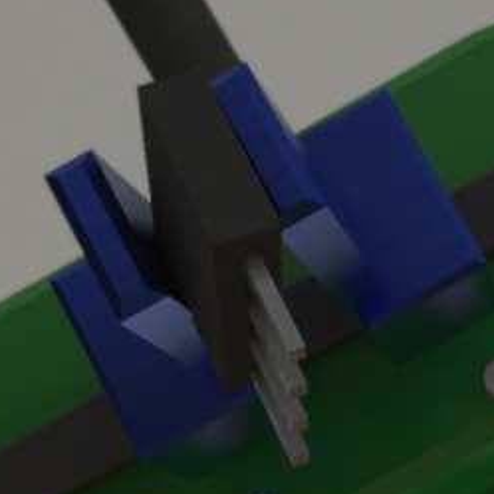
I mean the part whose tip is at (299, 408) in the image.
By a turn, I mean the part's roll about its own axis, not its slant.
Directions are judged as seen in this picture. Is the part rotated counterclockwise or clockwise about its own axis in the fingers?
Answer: Clockwise
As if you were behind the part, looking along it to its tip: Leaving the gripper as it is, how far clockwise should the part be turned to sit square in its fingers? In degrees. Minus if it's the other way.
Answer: 19.8
